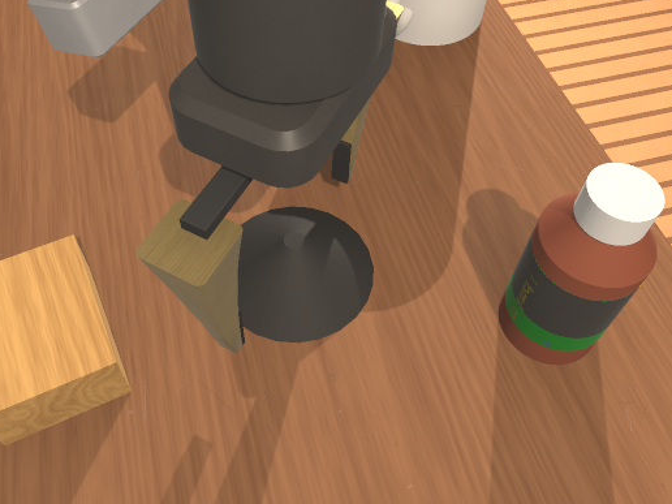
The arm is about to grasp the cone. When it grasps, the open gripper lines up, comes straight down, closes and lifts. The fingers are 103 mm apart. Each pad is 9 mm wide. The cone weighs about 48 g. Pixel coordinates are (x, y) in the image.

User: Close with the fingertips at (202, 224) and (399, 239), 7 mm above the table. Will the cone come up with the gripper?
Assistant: No.
